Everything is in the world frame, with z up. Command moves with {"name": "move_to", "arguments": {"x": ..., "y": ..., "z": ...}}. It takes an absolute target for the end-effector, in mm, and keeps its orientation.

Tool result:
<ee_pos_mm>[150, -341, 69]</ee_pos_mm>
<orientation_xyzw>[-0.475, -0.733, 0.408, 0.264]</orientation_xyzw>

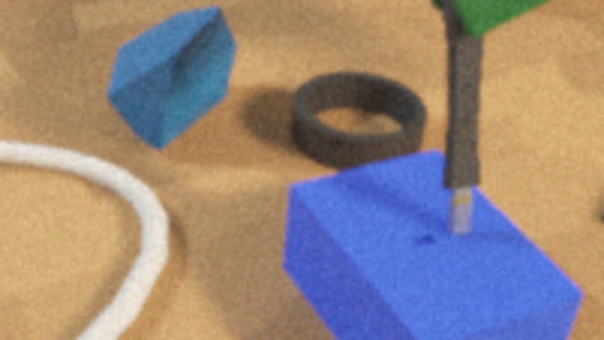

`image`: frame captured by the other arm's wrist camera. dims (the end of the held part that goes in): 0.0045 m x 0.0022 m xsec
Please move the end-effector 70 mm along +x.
{"name": "move_to", "arguments": {"x": 220, "y": -341, "z": 69}}
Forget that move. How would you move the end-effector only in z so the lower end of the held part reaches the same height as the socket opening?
{"name": "move_to", "arguments": {"x": 150, "y": -341, "z": 68}}
